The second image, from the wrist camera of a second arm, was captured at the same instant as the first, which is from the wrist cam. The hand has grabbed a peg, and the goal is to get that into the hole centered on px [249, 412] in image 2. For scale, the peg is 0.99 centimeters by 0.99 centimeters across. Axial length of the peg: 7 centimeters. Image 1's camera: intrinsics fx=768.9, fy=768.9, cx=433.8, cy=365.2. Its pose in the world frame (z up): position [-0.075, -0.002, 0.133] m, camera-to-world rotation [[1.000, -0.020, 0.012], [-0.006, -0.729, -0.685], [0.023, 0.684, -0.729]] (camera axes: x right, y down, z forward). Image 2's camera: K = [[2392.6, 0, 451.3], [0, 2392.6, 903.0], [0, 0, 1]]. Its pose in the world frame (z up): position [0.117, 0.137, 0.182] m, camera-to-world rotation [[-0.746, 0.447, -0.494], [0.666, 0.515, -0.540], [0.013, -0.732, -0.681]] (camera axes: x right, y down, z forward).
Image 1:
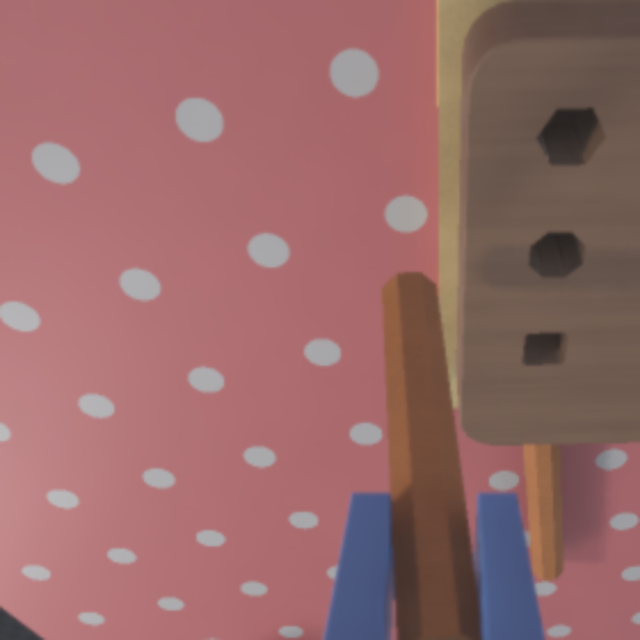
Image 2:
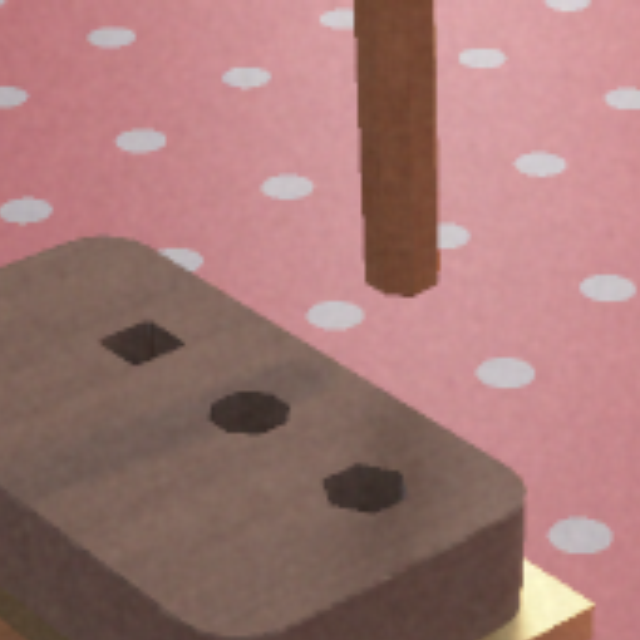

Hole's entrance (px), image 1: [556, 255]
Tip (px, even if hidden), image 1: [409, 293]
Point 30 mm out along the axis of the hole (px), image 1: [582, 363]
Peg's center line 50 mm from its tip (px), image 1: [428, 516]
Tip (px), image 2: [402, 278]
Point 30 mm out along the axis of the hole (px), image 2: [238, 202]
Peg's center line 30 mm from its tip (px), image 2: [396, 70]
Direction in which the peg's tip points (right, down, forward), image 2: [0.01, 0.69, 0.72]
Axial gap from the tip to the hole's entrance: 9.3 mm
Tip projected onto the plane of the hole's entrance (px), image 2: [402, 339]
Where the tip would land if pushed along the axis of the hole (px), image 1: [409, 263]

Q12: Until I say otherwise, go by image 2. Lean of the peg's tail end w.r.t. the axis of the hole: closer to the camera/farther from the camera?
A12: Closer

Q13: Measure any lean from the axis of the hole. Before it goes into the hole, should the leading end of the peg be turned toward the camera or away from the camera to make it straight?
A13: toward

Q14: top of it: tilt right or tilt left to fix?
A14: right

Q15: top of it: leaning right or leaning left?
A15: left

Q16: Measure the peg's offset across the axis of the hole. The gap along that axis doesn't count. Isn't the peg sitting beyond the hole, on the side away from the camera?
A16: Yes

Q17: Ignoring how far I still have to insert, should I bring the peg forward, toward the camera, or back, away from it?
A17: I should bring it forward.

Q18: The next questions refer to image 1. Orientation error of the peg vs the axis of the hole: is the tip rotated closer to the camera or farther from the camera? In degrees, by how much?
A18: Farther, 1°

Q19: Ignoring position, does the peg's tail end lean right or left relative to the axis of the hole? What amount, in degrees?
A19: Right, 3°

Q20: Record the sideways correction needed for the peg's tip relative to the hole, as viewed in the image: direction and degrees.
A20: Right, 3°
